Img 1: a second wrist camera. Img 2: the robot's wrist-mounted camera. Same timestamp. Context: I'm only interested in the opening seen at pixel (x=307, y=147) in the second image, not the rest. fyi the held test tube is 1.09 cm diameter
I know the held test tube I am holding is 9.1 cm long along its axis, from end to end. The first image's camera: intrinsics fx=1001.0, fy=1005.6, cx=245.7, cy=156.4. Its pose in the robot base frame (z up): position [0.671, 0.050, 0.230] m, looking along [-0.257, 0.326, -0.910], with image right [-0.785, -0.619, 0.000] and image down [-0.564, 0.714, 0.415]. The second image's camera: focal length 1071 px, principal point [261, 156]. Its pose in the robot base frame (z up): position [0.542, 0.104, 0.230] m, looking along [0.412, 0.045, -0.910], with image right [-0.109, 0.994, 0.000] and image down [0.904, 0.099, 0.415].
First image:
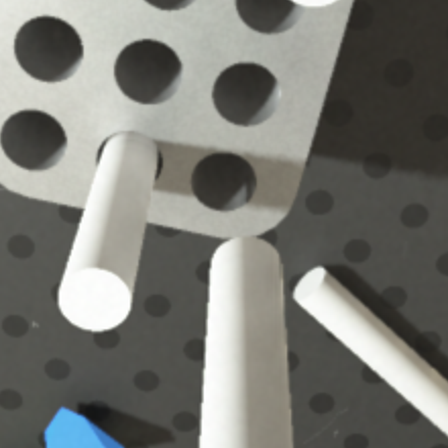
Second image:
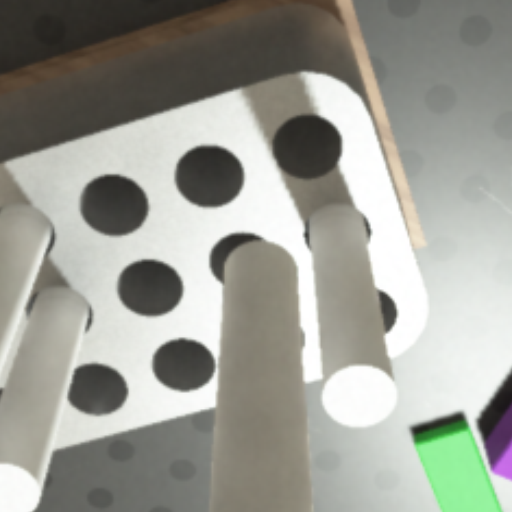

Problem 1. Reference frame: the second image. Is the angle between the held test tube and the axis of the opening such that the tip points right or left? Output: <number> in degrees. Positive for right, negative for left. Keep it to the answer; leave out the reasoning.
0
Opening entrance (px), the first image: [223, 182]
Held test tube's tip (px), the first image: [246, 264]
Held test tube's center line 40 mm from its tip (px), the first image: [246, 435]
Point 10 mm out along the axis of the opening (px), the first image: [222, 205]
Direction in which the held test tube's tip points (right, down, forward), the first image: [0.00, -0.41, 0.91]
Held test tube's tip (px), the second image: [261, 269]
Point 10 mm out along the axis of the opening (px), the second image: [310, 170]
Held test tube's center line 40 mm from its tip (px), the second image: [261, 451]
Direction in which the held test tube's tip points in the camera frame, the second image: [0.00, -0.41, 0.91]
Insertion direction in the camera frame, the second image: [0.00, -0.41, 0.91]
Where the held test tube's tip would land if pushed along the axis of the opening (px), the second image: [261, 147]
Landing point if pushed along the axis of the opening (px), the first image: [246, 148]
